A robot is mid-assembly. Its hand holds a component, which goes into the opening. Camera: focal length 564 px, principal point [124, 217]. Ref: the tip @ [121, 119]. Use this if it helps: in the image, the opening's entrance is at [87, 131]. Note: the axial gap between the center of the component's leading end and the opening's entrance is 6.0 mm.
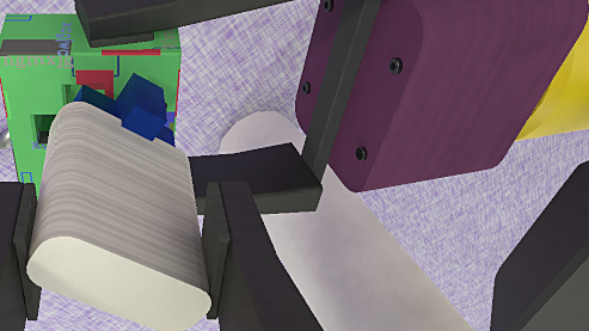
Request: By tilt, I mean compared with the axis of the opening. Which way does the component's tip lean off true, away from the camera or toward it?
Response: Away
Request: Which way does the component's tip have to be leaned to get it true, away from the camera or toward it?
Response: Toward
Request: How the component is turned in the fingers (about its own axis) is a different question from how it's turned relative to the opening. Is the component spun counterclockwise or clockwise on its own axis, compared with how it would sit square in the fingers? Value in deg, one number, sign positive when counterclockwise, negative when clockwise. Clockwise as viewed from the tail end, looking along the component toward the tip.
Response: -31
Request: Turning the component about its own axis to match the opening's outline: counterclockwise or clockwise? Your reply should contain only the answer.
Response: counterclockwise
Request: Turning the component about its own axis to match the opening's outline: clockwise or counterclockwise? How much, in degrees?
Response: 31° counterclockwise
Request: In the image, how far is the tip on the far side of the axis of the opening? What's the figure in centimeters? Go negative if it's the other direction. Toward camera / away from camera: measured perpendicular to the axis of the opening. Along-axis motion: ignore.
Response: -0.9
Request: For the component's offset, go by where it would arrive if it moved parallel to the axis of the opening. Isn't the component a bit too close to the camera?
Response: Yes
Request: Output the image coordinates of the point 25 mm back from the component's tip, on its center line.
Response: [121, 172]
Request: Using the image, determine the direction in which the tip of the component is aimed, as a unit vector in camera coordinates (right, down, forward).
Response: [-0.01, -0.66, 0.75]
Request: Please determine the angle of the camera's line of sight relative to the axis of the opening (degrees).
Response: 37
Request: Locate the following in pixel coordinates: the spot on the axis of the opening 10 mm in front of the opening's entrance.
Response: [85, 152]
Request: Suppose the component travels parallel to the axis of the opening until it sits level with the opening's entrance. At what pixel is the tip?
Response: [121, 106]
